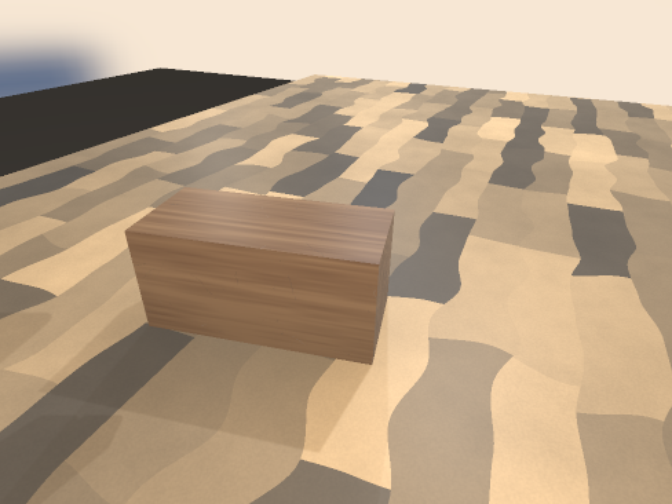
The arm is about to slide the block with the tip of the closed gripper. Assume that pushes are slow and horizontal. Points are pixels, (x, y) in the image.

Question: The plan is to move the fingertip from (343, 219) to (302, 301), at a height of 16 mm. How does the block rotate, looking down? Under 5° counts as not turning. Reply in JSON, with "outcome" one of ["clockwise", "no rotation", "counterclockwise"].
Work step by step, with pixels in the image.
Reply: In the image, it goes mostly down.
The center of mass is at (270, 268). Projected to the push's height, it's at (271, 277).
The push's line passes right of the center of mass.
Pushing down, right of the center of mass, turns it clockwise.
Answer: {"outcome": "clockwise"}
